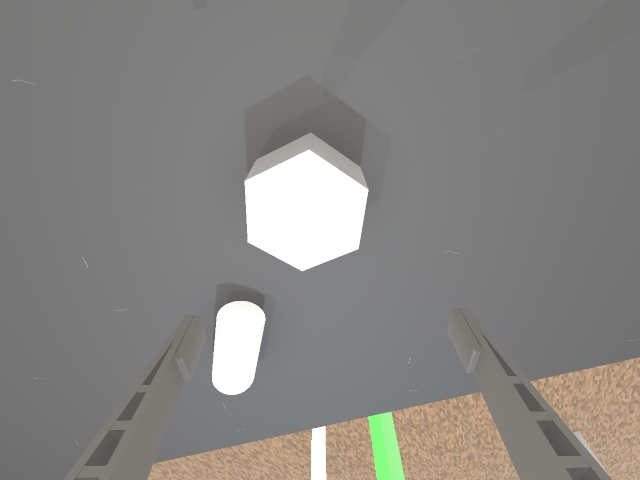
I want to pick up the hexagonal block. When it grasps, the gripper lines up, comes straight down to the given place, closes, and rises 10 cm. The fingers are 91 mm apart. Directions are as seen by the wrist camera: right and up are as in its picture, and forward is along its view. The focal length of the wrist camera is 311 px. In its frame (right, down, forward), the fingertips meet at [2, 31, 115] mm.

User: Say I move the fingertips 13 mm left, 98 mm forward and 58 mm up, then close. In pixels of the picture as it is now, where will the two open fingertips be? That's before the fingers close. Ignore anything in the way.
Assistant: [238, 202] and [371, 198]

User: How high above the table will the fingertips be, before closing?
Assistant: 15 mm

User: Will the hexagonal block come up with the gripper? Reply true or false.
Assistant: true

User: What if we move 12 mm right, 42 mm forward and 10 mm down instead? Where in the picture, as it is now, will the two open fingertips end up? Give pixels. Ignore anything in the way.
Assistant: [257, 323] and [438, 318]

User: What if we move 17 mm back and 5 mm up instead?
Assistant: [184, 324] and [471, 317]

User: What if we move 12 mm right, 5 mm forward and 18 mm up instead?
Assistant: [238, 276] and [475, 269]

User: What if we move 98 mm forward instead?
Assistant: [257, 286] and [389, 282]
